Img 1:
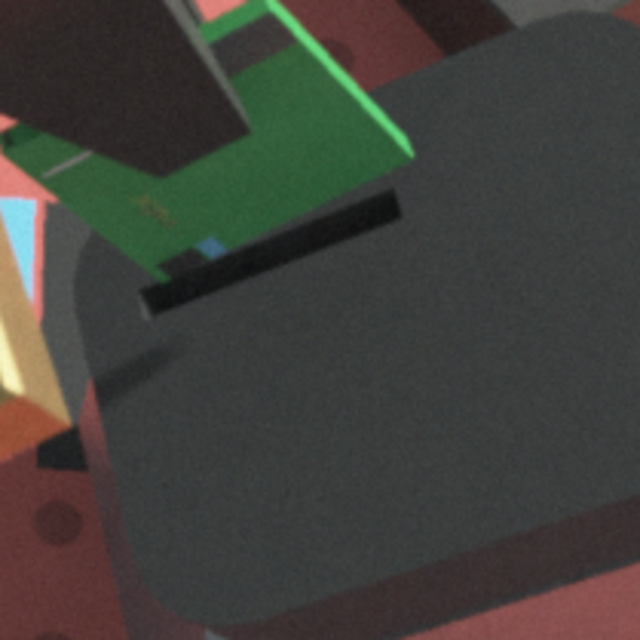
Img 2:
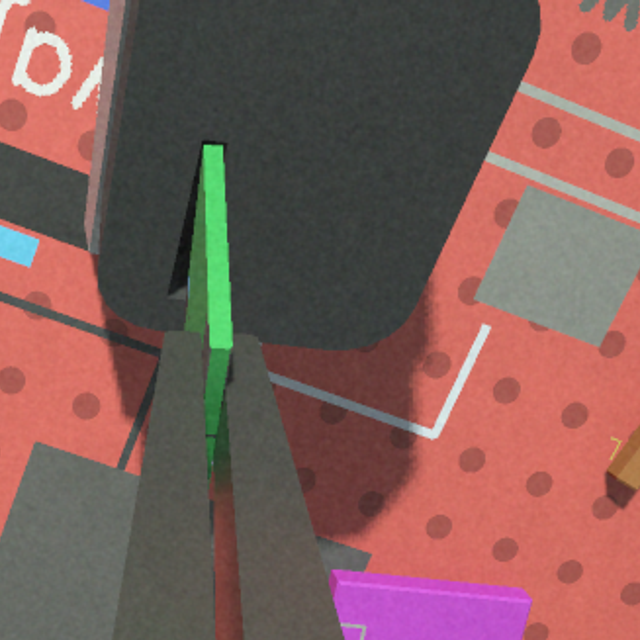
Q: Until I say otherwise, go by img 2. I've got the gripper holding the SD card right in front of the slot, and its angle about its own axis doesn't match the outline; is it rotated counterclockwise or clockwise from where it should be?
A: It's rotated 5° counterclockwise from where it should be.

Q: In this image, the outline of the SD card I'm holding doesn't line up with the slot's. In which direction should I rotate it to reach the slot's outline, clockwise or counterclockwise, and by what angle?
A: Clockwise, 5°.

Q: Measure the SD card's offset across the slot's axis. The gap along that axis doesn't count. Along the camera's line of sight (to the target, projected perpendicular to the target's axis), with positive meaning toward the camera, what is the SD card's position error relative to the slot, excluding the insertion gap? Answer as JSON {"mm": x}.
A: {"mm": 4}

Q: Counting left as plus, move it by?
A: 1 mm

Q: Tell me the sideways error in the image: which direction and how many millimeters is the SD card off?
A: Right, 1 mm
